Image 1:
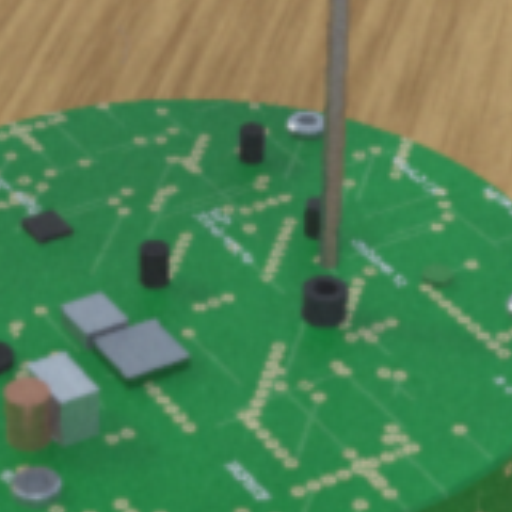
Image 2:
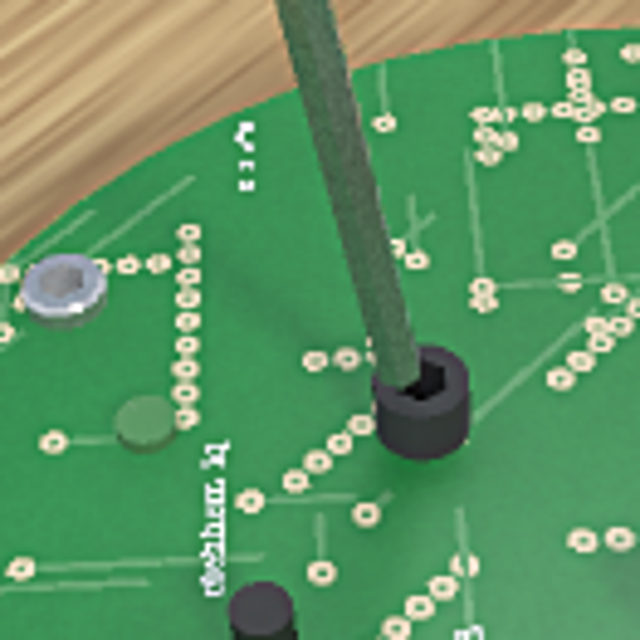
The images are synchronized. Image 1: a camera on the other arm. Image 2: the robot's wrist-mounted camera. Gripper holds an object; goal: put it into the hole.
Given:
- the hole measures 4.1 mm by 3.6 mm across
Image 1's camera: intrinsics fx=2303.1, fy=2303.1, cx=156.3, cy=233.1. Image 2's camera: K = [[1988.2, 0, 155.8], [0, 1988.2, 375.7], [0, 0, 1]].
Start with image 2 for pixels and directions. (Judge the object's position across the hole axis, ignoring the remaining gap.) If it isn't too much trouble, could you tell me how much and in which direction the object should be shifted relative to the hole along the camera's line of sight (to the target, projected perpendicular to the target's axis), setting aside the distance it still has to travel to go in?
1.5 mm away from the camera
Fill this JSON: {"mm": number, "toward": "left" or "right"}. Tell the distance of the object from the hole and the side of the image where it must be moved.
{"mm": 1.4, "toward": "right"}
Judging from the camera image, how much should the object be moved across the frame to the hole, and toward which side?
1.4 mm toward the right
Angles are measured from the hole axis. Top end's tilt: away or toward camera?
toward
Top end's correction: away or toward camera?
away
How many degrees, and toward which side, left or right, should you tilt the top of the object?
6.1 degrees, right
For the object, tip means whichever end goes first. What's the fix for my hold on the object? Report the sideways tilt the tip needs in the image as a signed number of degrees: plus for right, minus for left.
-6.1°
